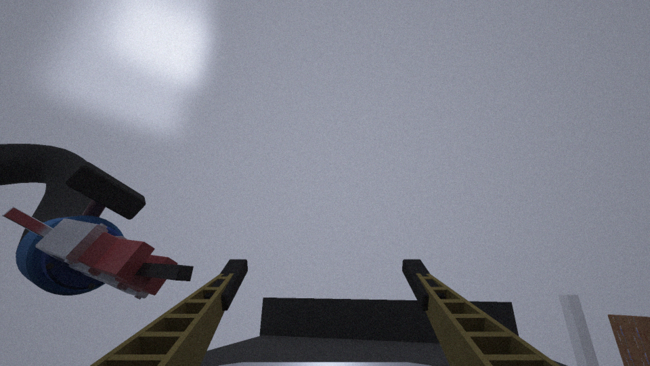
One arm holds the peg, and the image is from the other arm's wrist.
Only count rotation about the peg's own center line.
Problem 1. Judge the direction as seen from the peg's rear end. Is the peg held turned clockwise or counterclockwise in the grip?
clockwise
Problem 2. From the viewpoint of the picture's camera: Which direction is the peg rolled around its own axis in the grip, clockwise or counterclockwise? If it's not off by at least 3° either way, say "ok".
counterclockwise
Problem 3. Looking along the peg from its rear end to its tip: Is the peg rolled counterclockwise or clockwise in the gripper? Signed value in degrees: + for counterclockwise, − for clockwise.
-24
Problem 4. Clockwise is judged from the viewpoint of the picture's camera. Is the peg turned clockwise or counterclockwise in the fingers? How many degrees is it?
24° counterclockwise
